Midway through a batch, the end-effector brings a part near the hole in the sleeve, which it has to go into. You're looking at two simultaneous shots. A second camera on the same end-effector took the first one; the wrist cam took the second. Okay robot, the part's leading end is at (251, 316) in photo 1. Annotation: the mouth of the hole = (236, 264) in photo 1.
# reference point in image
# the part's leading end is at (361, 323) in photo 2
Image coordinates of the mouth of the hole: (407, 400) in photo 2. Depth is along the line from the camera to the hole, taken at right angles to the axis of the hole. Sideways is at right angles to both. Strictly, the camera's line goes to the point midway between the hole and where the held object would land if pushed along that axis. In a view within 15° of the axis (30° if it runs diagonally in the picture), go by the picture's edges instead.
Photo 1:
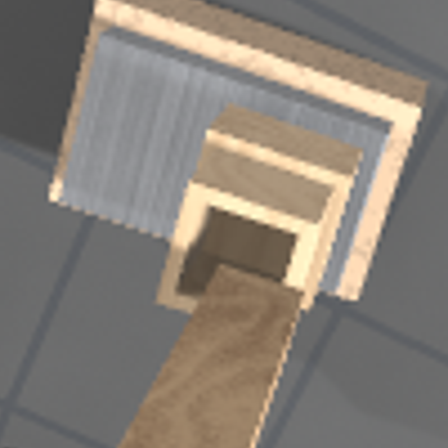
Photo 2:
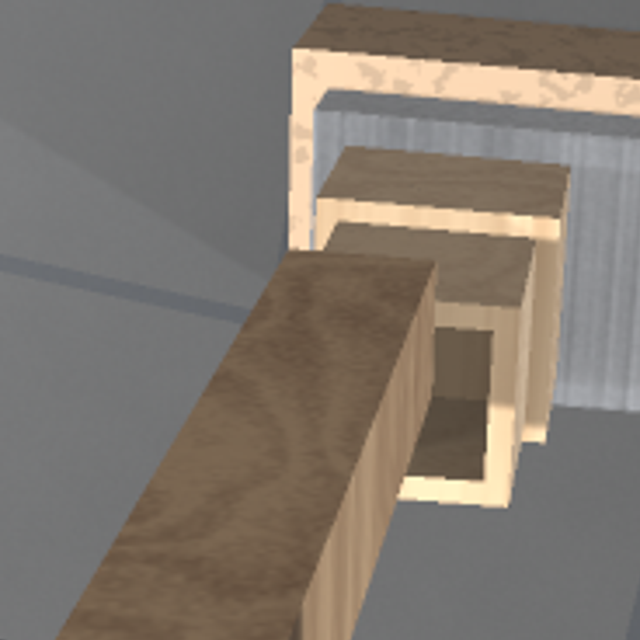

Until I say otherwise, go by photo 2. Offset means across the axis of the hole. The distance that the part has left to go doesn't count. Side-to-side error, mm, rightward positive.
-6 mm

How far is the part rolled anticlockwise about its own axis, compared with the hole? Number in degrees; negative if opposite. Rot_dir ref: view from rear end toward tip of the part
+1

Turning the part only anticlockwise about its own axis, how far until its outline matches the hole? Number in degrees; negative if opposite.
-1

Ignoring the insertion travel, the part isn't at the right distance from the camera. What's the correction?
Move it farther from the camera.

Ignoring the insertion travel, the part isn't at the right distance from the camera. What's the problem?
It's too close to the camera.
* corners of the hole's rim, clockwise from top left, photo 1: (200, 201), (299, 234), (270, 324), (174, 293)
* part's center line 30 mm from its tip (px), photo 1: (212, 405)
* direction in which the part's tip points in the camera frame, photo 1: [-0.01, -0.38, 0.93]
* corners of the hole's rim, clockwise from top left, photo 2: (327, 316), (493, 331), (484, 482), (322, 469)
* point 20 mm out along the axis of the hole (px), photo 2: (375, 495)
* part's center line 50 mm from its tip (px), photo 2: (241, 589)
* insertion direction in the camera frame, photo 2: [-0.02, -0.37, 0.93]
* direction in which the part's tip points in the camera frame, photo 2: [-0.01, -0.38, 0.93]
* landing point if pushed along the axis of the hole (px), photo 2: (361, 322)
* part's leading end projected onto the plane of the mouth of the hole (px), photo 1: (251, 316)
